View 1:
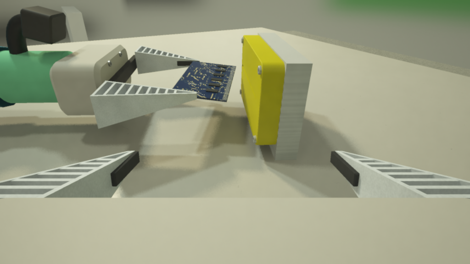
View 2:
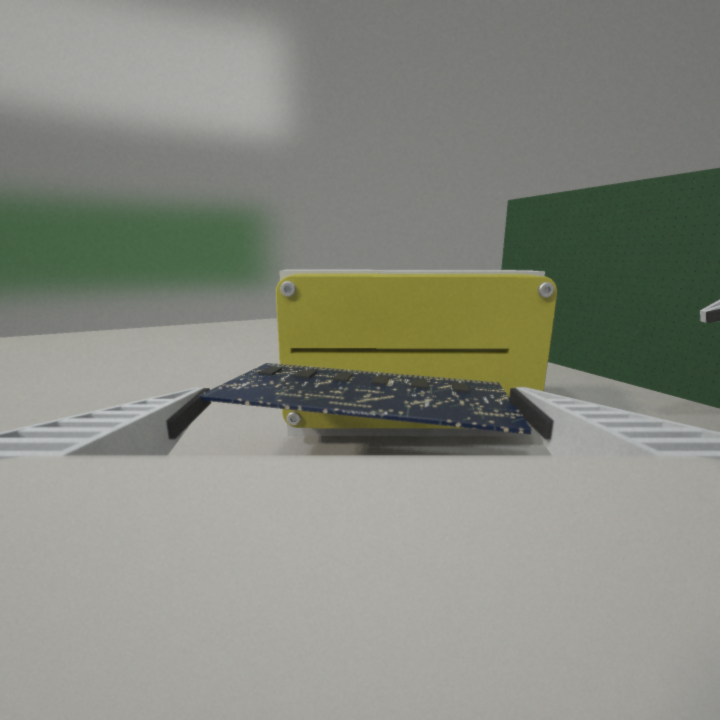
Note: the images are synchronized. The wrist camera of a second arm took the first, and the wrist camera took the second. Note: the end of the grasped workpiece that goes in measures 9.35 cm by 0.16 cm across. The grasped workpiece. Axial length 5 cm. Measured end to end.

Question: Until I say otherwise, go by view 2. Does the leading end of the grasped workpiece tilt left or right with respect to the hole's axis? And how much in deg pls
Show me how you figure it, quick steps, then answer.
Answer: Leading end at [376, 373]
30 mm back along its center line: [364, 394]
If it were straight, that would be at [380, 401]
The difference has a component of 13.7 px left
At about 3.06 px/mm, that's 13.7 / 3.06 = 4.5 mm
Its tail end leans asin(4.5 / 30) = 9° that way, so its leading end points right
Answer: Right, 9 degrees
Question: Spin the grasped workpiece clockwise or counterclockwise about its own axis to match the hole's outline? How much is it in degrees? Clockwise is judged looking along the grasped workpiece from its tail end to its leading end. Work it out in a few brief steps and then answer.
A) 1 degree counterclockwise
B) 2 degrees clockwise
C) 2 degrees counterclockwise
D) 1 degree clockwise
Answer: Across its leading end, its midline runs from [272, 365] to [492, 383]
Matched to the hole, that would run from [272, 368] to [492, 379]
So it's rolled about 2° clockwise
Answer: C
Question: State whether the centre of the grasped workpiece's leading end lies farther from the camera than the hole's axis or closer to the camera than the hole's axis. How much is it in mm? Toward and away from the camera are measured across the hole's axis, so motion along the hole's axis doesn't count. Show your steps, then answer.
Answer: View 2: leading end at [376, 373], hole at [399, 351]
View 1: leading end at [232, 81], hole at [247, 78]
Let g be the gap along the axis, d the offset away from view 2's camera, and s the offset to the right in view 2
s ≈ -11.6 mm
In view 2 it looks 5.0 mm out along the axis: 0.26 g + 0.96 d + 0.13 s = 5.0
In view 1 it looks 15.6 mm out along the axis: 0.99 g + 0.01 d - 0.14 s = 15.6
Solving: g = 14.1 mm, d = 3.0 mm
Answer: Farther, 3.0 mm
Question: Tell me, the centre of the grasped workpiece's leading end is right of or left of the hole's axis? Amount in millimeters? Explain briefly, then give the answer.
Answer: Leading end at [376, 373], hole at [399, 351]
Gap along the axis ≈ 14.1 mm
Pushed straight in, it lands at [375, 364]
Its miss has a component of 26.9 px left
Scale that way ≈ 2.31 px/mm
Offset = 26.9 / 2.31 = 11.6 mm
Answer: Left, 11.6 mm
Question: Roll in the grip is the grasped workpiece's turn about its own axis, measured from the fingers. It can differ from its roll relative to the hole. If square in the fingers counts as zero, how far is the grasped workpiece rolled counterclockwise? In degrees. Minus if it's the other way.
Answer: -3
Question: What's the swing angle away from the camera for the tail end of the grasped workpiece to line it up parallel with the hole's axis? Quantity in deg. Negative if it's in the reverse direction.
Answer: 7
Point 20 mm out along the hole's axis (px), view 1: [226, 79]
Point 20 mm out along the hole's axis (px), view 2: [405, 363]
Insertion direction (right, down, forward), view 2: [0.00, -0.26, 0.97]
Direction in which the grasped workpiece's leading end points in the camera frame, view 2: [0.17, -0.19, 0.97]
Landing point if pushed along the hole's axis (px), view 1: [246, 81]
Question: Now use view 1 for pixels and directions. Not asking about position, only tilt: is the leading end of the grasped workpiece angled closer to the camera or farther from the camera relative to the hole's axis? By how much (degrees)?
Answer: Closer, 8 degrees
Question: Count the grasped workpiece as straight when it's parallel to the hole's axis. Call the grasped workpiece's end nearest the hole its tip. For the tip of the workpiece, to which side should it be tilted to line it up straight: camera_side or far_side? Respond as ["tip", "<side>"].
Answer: ["tip", "far_side"]
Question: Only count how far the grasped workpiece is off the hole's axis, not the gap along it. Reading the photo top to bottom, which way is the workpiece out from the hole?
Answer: Toward the bottom
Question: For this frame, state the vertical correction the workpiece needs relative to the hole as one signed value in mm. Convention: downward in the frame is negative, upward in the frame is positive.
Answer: +2.3 mm
